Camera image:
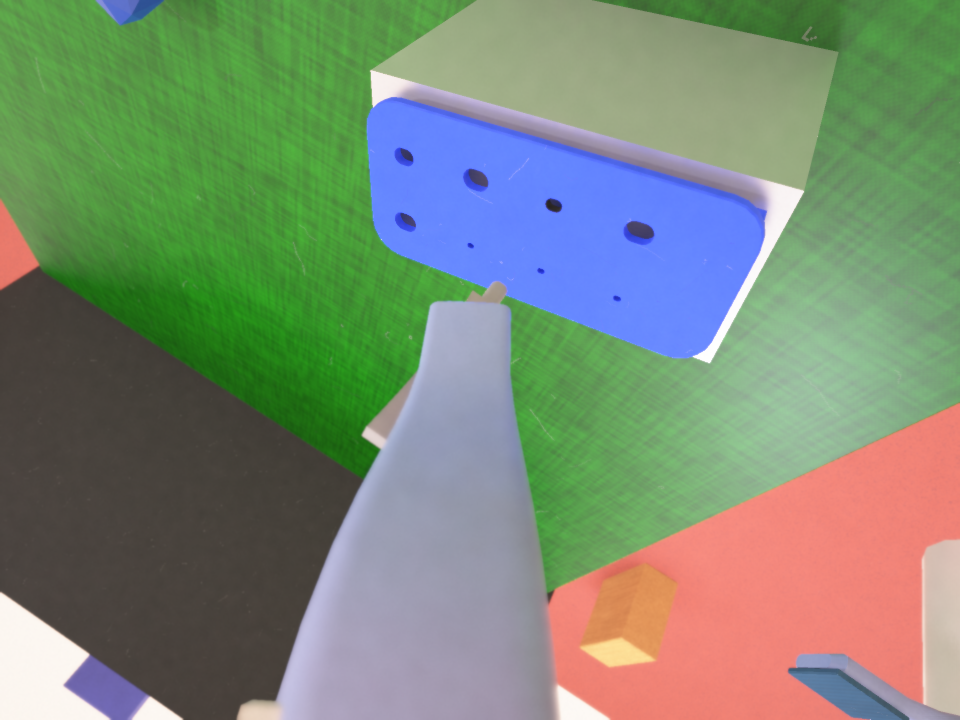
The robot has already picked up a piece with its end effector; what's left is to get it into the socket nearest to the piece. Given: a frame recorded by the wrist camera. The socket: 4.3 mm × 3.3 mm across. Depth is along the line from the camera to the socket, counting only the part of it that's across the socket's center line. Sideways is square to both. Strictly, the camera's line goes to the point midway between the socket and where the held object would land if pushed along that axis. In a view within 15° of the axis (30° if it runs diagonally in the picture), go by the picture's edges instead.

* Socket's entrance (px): (553, 205)
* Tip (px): (500, 286)
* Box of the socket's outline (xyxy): [545, 198, 561, 212]
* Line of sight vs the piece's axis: 42.8 deg
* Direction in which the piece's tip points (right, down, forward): [0.43, -0.64, 0.63]
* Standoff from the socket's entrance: 33.2 mm
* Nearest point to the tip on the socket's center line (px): (494, 275)
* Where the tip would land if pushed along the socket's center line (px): (557, 215)
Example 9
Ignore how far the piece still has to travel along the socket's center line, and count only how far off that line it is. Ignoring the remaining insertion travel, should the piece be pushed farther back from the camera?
No.
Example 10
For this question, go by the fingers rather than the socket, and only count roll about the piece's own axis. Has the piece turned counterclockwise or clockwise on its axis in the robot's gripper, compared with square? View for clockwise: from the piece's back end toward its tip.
Clockwise
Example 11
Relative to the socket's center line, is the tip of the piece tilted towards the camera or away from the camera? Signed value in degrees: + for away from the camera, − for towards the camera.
-0.1
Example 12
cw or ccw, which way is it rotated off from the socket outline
cw
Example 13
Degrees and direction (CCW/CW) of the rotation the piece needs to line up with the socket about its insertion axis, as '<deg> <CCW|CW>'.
20.8 CCW
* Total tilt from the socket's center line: 2.0 deg
